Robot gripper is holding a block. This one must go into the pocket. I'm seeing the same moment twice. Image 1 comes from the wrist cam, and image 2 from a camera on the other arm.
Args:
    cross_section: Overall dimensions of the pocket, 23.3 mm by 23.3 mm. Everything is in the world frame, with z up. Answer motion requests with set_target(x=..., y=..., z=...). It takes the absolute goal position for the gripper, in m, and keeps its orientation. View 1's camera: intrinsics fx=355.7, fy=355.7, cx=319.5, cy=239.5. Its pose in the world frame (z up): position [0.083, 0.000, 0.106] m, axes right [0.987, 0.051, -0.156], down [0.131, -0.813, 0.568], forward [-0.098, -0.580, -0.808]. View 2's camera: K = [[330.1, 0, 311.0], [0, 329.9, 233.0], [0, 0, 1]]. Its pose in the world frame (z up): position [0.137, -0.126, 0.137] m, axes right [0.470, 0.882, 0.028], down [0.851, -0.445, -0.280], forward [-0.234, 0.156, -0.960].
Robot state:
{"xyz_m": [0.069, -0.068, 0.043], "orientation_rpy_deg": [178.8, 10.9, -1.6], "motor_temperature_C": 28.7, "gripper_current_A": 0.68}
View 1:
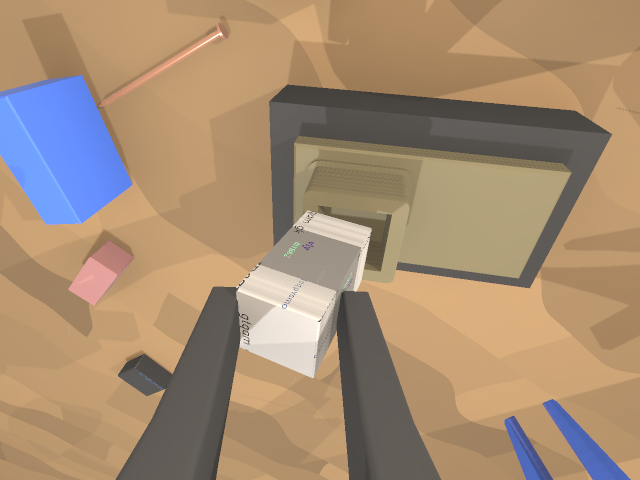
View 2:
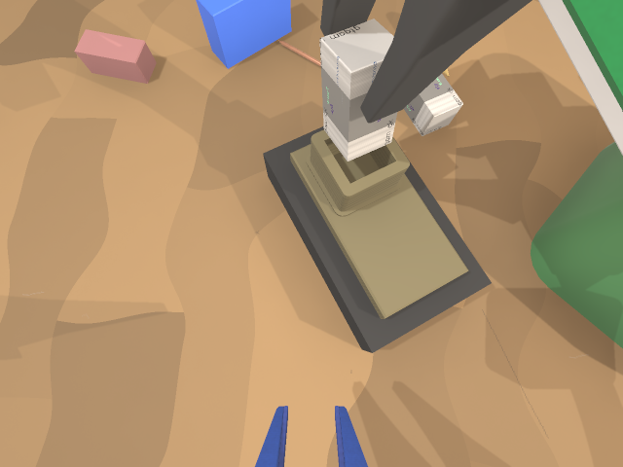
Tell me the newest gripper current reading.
0.68 A
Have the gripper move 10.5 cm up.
set_target(x=0.069, y=-0.068, z=0.148)
